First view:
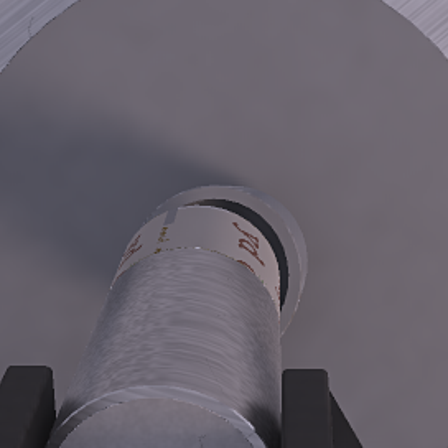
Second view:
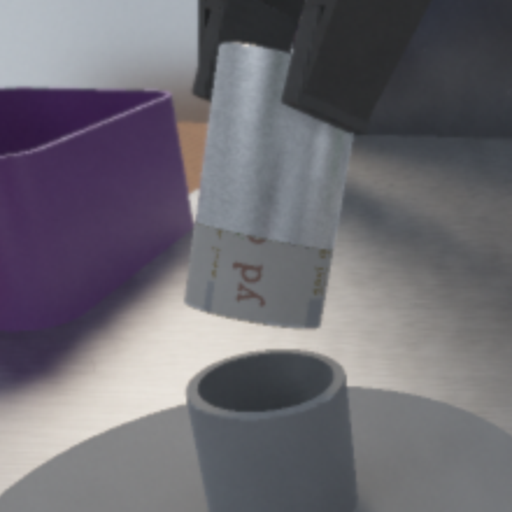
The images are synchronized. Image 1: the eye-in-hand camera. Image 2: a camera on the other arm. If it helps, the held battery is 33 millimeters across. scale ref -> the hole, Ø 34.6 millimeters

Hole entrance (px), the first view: (213, 275)
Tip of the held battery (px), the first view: (199, 279)
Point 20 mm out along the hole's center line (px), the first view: (198, 286)
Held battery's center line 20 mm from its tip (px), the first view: (189, 332)
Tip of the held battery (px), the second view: (253, 315)
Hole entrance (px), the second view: (267, 380)
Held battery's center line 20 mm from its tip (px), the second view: (266, 236)
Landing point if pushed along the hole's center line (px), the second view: (263, 381)
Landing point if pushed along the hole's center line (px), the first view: (212, 270)

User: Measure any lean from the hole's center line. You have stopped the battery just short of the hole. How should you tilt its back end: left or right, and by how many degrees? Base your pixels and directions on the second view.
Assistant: Left, 16°

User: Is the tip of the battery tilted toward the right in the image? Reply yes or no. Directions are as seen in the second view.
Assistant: no

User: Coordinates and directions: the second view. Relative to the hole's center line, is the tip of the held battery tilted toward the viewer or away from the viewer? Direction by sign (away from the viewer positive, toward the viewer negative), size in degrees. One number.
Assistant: -14

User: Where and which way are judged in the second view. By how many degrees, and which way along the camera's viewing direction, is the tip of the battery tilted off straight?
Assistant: 14° toward the camera

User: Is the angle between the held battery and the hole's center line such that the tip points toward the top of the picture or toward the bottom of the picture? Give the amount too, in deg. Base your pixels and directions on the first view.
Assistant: 21 degrees up

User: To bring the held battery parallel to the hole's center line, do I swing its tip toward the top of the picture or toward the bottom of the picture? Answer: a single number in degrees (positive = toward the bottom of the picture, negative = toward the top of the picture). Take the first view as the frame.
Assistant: 21

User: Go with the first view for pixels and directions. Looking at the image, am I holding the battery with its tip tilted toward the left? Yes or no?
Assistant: Yes

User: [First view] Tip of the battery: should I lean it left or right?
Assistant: Right.
